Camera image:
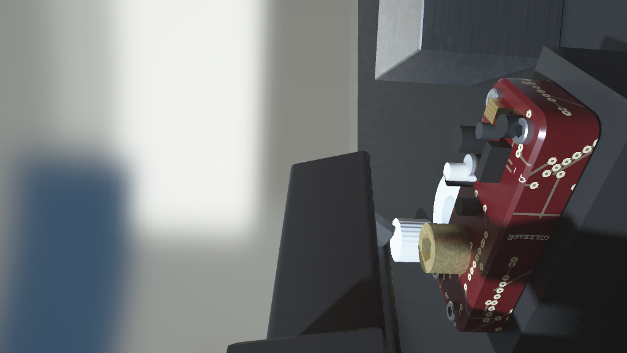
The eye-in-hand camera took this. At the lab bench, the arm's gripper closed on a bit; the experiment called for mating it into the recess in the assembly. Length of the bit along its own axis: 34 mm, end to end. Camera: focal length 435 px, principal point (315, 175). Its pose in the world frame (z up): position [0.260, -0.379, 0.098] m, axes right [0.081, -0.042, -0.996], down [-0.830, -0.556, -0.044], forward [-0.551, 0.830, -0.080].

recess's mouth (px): (426, 247)
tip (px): (389, 237)
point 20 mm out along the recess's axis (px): (358, 245)
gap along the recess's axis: 10.1 mm
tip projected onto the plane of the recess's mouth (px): (422, 238)
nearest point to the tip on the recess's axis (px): (391, 246)

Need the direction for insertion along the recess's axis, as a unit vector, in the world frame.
[0.00, 0.00, -1.00]

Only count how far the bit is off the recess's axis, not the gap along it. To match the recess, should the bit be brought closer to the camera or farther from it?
Closer

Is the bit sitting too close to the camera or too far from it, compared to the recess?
Too far

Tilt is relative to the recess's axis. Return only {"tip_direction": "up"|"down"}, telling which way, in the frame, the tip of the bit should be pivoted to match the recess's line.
{"tip_direction": "up"}

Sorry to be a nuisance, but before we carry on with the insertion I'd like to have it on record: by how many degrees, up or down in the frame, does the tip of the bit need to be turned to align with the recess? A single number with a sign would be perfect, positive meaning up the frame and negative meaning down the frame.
+33.9°

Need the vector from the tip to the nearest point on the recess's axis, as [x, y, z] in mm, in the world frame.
[0.3, -4.1, 0.0]

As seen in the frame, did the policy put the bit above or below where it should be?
Above

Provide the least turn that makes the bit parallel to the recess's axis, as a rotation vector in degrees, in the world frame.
[23, -25, 0]

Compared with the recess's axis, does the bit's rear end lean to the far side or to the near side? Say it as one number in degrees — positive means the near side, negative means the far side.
-1.0
